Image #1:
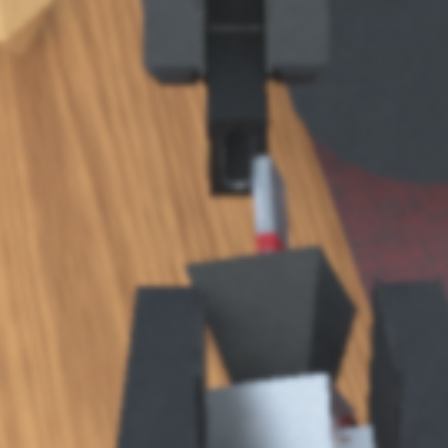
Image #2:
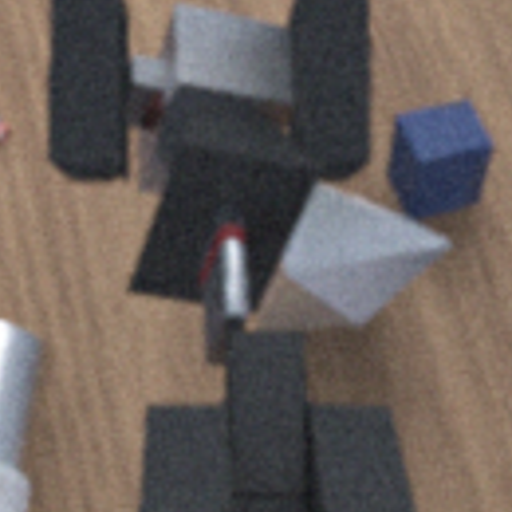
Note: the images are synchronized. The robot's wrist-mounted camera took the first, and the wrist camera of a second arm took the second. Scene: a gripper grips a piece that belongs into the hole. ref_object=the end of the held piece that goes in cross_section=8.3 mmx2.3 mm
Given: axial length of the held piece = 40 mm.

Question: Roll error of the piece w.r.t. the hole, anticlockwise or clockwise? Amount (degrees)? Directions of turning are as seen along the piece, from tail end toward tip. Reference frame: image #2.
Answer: anticlockwise, 16°
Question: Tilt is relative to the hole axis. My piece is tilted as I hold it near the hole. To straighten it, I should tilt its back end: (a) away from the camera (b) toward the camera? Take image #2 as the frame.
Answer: b
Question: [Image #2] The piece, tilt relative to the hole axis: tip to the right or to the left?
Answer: right
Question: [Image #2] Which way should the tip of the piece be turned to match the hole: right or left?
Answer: Left
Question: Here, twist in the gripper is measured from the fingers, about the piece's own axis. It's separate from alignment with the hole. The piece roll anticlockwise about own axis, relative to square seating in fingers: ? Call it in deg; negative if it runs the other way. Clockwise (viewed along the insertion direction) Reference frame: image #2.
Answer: 16
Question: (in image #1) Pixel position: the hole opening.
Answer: (238, 159)
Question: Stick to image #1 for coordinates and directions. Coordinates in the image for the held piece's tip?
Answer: (268, 171)
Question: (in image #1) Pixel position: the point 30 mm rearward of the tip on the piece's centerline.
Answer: (284, 431)
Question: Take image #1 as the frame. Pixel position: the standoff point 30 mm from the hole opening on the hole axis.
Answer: (244, 384)
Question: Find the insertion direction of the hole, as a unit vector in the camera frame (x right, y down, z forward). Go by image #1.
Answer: [0.00, -0.82, 0.57]
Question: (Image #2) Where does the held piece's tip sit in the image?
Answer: (226, 341)
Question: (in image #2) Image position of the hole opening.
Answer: (263, 358)
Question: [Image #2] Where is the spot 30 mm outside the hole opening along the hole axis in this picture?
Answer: (257, 86)
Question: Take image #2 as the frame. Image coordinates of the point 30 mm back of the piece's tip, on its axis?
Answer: (214, 127)
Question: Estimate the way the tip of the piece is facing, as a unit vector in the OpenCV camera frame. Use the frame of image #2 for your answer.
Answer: [0.03, 0.82, -0.57]
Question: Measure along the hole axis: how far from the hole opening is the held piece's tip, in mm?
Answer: 2 mm
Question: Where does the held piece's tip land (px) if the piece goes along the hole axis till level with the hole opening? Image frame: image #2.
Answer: (226, 359)
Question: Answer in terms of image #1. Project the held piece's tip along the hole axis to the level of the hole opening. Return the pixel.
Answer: (268, 159)
